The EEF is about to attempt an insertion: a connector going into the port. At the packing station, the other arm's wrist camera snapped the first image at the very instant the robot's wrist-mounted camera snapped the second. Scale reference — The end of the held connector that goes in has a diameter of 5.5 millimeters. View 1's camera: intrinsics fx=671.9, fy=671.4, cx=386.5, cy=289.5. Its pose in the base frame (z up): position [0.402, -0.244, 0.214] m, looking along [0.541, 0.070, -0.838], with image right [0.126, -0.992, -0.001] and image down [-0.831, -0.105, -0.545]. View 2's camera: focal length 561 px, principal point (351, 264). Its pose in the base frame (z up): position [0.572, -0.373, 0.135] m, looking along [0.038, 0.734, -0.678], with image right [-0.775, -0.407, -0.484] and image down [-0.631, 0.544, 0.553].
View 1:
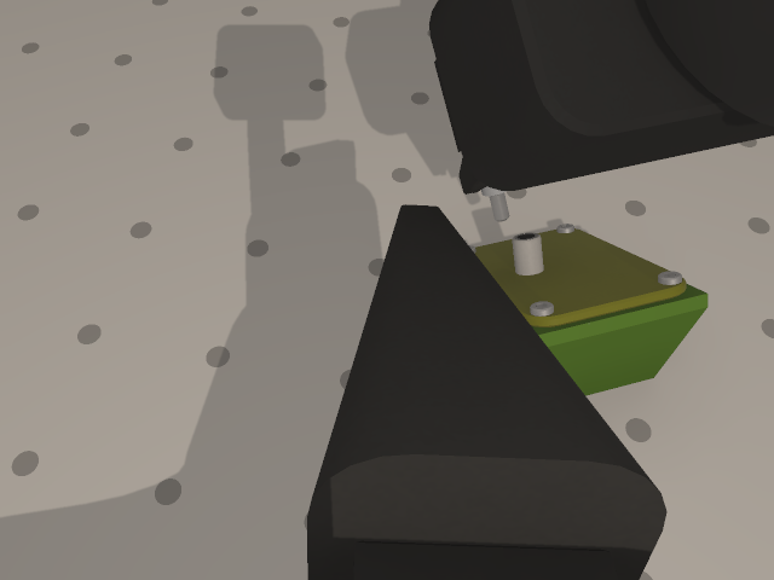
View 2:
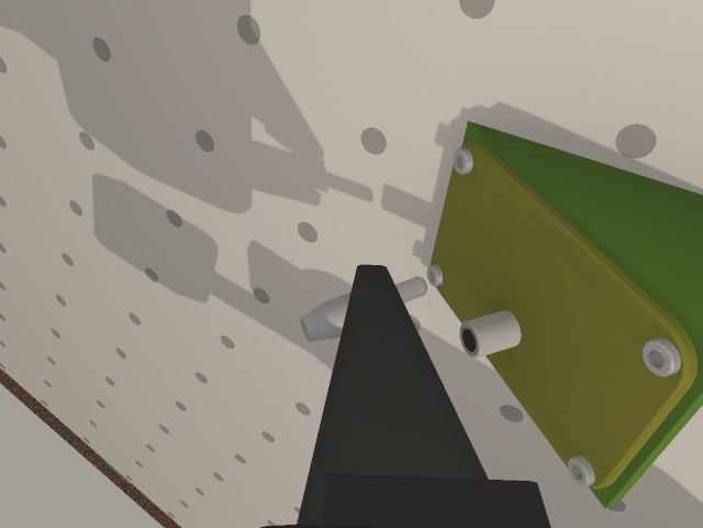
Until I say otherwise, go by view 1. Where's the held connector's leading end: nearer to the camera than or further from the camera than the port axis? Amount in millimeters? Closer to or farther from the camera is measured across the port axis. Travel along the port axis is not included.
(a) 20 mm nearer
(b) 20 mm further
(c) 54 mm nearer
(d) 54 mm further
b

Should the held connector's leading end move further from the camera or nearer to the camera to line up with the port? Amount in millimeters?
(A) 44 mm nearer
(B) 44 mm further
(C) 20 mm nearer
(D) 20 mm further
C

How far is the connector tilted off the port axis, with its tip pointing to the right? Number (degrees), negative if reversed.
+6

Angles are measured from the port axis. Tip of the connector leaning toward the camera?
No

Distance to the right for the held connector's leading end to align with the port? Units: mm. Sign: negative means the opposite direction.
+7

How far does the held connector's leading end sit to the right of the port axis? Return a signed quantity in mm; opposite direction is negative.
-7

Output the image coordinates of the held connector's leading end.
(502, 219)

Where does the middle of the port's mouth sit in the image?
(526, 236)

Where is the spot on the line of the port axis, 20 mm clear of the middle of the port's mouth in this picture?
(520, 177)

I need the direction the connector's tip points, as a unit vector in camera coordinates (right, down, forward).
[0.28, 0.88, 0.38]

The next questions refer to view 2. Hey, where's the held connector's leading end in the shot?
(423, 284)

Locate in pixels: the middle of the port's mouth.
(469, 340)

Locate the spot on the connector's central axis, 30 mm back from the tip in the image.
(321, 323)

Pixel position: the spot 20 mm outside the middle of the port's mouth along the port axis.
(397, 361)

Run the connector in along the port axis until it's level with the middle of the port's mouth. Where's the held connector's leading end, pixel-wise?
(428, 283)

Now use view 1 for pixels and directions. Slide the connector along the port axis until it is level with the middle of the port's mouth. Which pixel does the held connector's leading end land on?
(502, 223)

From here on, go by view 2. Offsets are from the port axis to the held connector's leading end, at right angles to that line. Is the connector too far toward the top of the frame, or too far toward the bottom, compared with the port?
Too far toward the top
